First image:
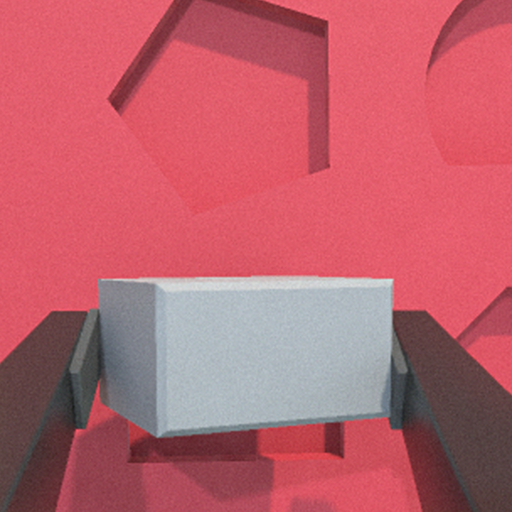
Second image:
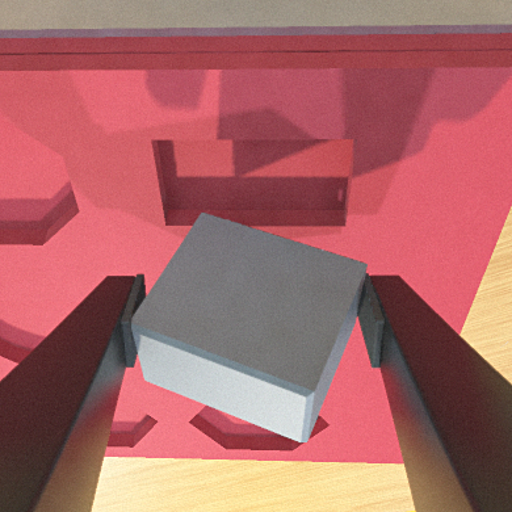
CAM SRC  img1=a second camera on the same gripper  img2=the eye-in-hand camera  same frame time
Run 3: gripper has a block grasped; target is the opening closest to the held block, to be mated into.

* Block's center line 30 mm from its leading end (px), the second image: (220, 383)
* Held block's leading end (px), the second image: (282, 265)
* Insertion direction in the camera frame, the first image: [0.00, -0.07, 1.00]
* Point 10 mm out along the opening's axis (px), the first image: (236, 405)

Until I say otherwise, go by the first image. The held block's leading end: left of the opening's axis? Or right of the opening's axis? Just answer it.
Left
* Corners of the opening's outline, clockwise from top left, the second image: (151, 139), (357, 139), (345, 226), (165, 225)

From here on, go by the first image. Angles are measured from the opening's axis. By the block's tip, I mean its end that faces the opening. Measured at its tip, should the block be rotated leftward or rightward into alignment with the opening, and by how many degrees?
Rightward, 22°

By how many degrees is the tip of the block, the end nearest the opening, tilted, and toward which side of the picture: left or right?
22° to the left
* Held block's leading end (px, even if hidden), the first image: (200, 335)
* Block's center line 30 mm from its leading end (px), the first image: (281, 354)
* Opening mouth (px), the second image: (254, 185)

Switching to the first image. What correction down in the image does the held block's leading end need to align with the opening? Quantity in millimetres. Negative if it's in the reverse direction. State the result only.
+11.8

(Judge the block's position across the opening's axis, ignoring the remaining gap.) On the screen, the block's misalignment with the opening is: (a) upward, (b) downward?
(a) upward
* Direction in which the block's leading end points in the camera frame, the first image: [-0.37, -0.05, 0.93]
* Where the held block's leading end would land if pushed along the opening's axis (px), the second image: (281, 226)

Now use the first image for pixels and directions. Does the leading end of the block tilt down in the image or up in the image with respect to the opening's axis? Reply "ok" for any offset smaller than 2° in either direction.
ok
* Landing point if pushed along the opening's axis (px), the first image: (201, 329)
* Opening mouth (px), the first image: (234, 395)
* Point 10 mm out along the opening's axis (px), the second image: (253, 221)
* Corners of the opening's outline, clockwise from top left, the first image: (124, 331), (343, 327), (344, 459), (127, 463)
